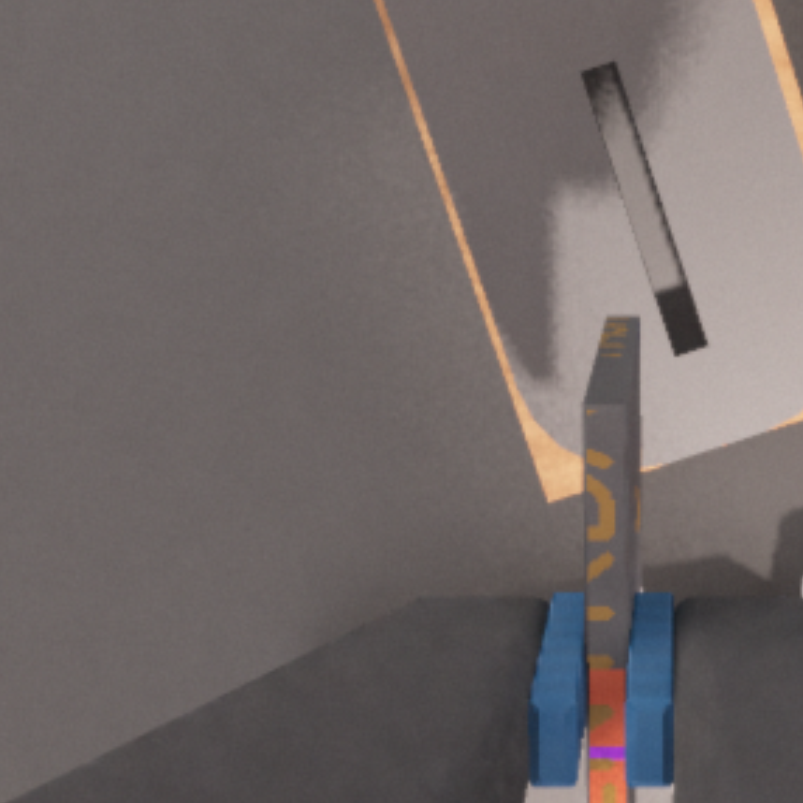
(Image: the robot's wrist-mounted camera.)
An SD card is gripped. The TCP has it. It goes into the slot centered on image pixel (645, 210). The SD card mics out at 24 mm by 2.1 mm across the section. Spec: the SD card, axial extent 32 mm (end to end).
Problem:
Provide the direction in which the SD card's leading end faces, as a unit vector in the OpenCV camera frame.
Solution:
[0.00, -0.20, 0.98]

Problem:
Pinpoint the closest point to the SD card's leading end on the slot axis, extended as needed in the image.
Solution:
(638, 230)

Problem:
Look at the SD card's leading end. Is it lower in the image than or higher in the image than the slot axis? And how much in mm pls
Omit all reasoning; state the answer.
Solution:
Lower, 17 mm

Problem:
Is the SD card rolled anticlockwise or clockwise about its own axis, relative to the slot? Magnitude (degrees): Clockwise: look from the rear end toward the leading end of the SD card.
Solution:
Clockwise, 18 degrees

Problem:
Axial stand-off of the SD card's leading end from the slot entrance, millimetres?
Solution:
Hard to tell when looking along the axis: probably 39 to 56 mm. A look from the side would settle it.

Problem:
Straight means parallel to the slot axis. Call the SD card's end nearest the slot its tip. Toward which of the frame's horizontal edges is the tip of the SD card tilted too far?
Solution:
Toward the top edge

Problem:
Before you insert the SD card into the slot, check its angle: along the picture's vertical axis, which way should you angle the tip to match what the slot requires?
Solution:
Down

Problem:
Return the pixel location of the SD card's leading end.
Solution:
(624, 503)

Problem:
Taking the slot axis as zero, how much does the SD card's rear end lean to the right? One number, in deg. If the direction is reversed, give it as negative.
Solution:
0

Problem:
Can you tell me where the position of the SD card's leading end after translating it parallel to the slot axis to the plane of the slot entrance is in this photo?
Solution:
(635, 414)
